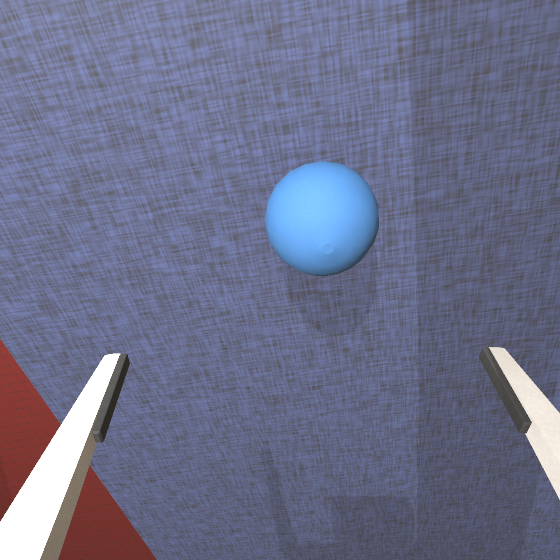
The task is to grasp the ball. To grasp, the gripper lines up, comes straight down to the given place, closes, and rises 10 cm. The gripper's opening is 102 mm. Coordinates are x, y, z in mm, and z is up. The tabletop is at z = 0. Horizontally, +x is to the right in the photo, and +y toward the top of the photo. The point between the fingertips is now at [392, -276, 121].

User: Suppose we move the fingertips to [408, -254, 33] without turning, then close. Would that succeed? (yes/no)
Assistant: no
